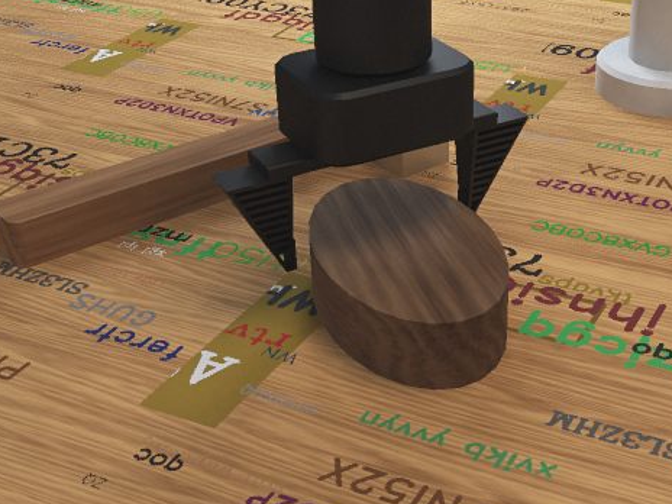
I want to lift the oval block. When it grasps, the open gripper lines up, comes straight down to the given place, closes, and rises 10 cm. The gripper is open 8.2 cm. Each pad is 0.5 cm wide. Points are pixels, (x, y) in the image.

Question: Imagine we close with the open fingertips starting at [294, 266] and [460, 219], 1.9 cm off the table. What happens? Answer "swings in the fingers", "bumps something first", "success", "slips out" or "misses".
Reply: success
